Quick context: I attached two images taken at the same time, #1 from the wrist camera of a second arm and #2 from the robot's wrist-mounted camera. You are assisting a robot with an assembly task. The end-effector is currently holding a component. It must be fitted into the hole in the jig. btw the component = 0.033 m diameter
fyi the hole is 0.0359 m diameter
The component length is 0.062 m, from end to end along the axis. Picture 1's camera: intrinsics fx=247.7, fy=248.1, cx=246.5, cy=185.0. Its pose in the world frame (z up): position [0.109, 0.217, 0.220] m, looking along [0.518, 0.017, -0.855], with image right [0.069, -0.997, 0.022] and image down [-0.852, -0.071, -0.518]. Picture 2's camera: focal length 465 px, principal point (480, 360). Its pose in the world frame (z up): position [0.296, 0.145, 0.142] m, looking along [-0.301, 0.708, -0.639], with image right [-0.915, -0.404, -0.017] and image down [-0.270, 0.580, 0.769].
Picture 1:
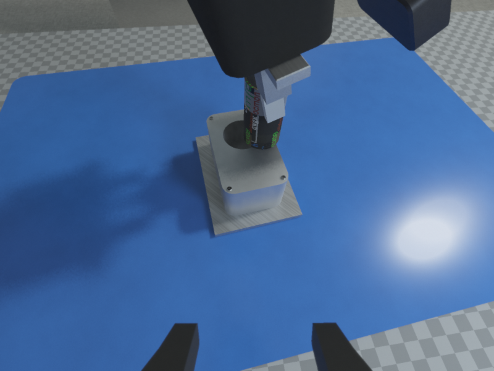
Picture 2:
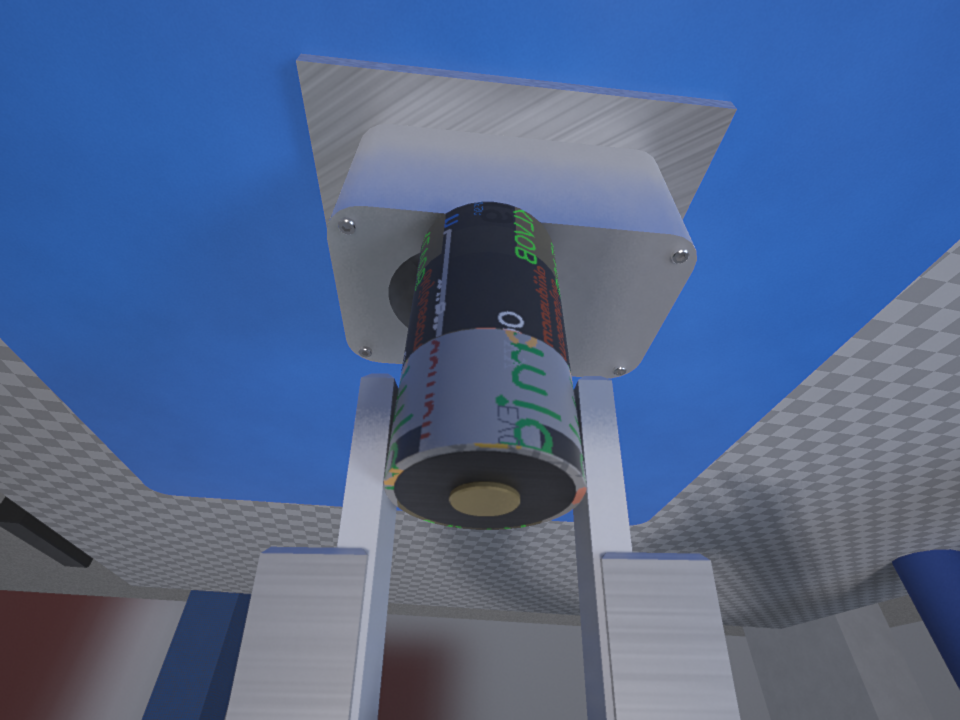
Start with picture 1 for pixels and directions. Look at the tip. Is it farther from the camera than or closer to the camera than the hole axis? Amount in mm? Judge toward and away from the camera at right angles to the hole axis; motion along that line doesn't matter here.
closer, 2.3 mm
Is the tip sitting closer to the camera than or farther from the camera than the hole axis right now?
closer
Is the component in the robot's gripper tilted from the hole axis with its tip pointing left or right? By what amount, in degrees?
0.0°
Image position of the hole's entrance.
(242, 134)
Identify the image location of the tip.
(261, 135)
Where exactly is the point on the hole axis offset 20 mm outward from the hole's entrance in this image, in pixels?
(242, 118)
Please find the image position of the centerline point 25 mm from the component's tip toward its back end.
(263, 115)
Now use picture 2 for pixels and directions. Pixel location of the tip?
(487, 260)
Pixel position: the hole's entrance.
(453, 300)
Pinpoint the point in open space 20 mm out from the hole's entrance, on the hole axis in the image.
(449, 356)
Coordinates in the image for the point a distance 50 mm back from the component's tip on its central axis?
(485, 437)
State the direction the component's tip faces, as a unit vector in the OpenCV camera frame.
[0.02, -0.77, 0.64]
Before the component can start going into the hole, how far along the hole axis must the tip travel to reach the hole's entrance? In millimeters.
1.8 mm
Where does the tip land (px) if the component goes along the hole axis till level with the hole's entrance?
(487, 255)
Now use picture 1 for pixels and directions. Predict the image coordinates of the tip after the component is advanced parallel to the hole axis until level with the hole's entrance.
(261, 137)
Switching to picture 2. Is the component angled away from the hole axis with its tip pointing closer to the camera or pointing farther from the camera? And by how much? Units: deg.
0.0°
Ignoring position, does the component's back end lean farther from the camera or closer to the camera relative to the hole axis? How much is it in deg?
0.0°
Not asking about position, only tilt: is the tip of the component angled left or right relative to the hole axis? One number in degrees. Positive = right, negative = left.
0.0
